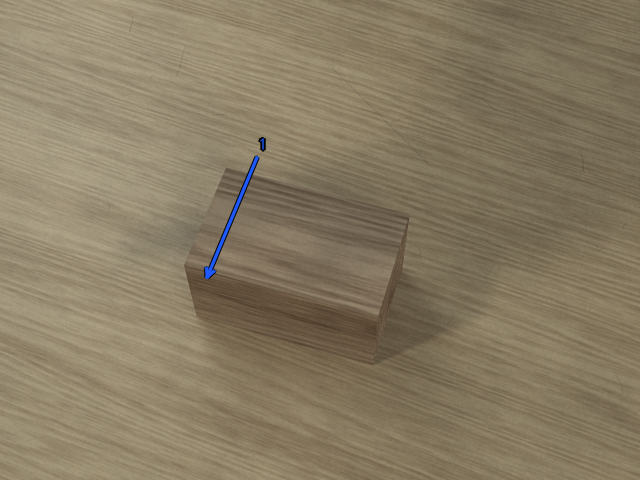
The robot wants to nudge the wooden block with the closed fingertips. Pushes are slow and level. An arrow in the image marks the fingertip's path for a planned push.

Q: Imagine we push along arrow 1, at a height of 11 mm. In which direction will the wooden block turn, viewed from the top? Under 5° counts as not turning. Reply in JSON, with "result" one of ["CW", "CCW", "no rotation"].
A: {"result": "CCW"}
